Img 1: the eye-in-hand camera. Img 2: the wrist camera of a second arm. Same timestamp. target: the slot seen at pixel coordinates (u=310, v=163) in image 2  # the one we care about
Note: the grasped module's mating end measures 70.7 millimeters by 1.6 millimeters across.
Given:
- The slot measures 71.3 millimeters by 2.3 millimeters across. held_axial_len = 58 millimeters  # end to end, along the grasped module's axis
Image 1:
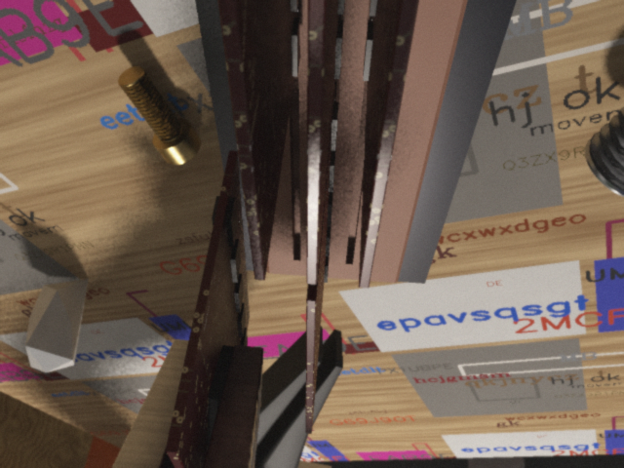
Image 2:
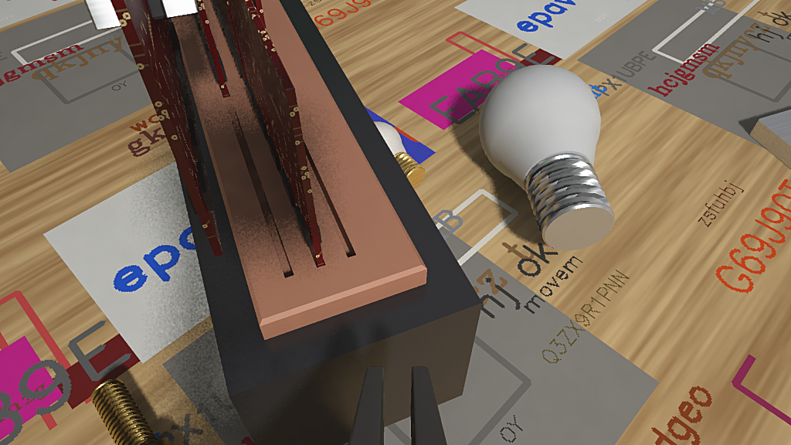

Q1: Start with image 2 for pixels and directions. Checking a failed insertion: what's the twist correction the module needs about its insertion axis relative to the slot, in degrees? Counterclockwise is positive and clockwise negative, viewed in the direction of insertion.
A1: 2°

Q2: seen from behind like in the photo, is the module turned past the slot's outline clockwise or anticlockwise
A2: clockwise

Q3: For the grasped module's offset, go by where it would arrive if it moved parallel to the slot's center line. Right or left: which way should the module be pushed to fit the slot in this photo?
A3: It should be pushed to the right.

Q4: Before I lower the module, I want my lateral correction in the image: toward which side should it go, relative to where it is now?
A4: The right.

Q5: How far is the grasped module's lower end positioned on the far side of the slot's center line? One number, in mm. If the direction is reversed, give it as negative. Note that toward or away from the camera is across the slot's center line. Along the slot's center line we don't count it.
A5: -5

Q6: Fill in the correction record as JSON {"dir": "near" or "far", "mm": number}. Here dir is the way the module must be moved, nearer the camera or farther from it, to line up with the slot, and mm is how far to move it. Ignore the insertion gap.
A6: {"dir": "far", "mm": 5}
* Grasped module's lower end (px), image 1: (241,248)
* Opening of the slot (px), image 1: (357,190)
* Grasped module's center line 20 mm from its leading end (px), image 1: (228,322)
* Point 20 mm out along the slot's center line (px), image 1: (354,256)
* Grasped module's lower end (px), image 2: (197,147)
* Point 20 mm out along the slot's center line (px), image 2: (301,107)
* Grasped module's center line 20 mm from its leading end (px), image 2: (172,78)
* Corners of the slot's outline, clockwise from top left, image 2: (275,95), (282,93), (355,252), (346,255)
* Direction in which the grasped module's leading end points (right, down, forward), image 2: [0.00, 0.65, 0.76]
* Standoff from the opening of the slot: 18 mm
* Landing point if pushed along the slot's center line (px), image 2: (215,198)
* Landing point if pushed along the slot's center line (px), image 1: (251,190)

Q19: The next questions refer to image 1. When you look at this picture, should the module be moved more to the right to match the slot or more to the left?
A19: right

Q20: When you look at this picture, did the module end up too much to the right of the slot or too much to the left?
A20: left
